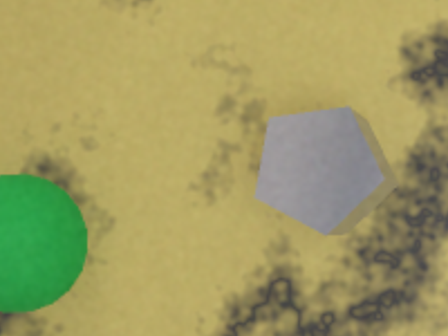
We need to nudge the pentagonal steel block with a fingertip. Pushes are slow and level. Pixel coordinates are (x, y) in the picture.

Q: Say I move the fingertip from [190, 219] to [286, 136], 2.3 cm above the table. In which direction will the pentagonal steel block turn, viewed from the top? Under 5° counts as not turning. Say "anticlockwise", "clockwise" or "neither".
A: clockwise
